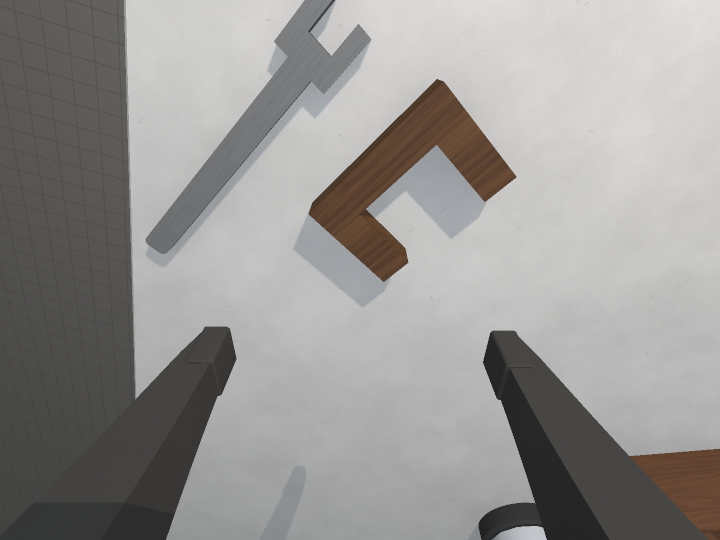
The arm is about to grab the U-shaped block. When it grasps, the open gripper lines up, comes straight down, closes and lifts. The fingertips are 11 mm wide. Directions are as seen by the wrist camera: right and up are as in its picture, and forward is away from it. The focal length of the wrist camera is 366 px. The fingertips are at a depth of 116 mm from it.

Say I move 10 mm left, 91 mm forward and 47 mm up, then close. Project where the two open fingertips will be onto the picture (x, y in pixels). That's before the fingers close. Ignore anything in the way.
(271, 228) and (412, 230)

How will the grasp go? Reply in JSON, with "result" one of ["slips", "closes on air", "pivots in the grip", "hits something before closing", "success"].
{"result": "closes on air"}
